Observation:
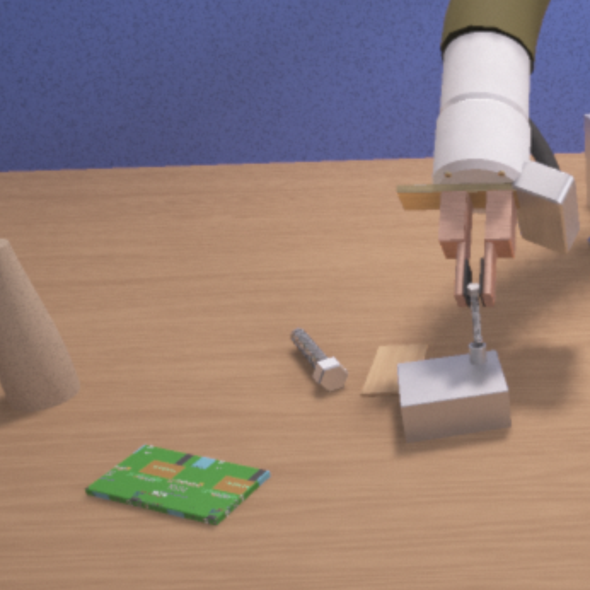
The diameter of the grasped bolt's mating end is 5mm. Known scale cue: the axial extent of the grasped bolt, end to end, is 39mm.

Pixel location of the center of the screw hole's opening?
(477, 344)

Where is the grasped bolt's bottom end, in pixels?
(477, 341)

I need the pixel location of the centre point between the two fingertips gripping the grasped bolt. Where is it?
(474, 300)

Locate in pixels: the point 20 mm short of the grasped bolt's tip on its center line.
(475, 313)

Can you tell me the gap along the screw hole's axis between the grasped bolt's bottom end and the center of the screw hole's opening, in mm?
0.2

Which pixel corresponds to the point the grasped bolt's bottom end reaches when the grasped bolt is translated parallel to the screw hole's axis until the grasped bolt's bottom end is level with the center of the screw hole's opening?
(477, 341)
